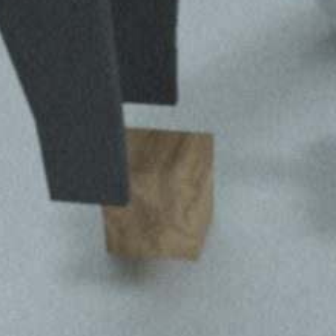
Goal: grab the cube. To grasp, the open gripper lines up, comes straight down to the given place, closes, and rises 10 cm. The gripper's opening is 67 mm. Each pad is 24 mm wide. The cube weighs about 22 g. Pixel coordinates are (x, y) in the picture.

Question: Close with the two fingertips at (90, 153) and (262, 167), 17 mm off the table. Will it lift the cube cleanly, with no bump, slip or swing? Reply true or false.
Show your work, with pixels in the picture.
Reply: Way in: clear.
The fingers overlap it by 16 mm from their tips.
Width at the pads: 32 mm
Once gripped, the pads press on it head-on.
Weight: about 22 g
Center of mass: (160, 192), 15 mm horizontally from the middle of where it's gripped
The pads can hold that.
Answer: true
